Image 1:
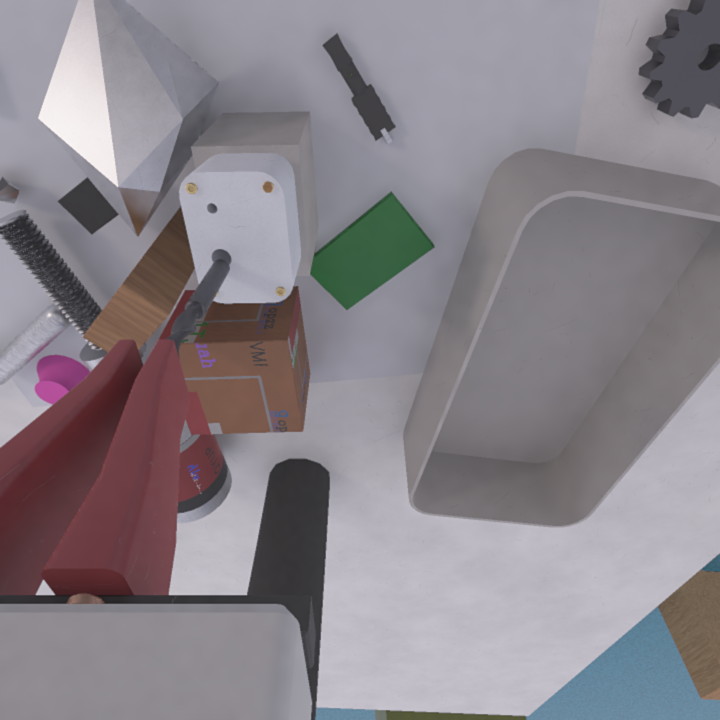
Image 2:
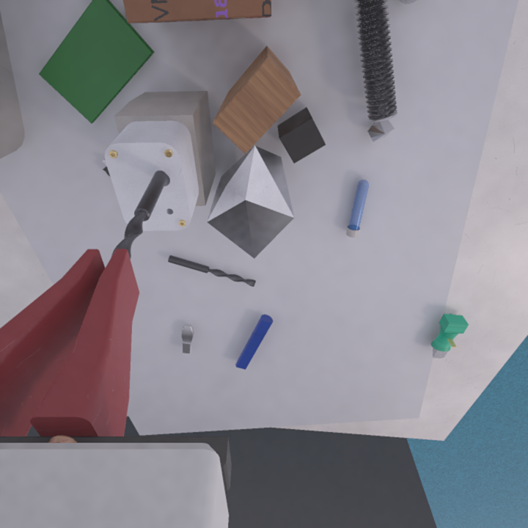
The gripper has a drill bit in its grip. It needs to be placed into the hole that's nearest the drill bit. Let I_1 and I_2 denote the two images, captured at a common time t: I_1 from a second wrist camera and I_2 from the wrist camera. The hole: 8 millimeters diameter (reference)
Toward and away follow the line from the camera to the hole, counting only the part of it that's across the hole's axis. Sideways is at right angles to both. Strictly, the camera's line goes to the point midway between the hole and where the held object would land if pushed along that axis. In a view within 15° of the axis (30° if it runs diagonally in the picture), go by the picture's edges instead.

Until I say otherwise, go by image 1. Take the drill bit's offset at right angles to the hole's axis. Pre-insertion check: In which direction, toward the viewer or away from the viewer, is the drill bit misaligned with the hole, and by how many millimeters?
Away from the viewer, 2 mm

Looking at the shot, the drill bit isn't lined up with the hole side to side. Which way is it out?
Right

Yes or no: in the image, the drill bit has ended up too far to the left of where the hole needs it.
No

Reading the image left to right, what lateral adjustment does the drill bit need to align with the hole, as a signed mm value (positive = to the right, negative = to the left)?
-2 mm
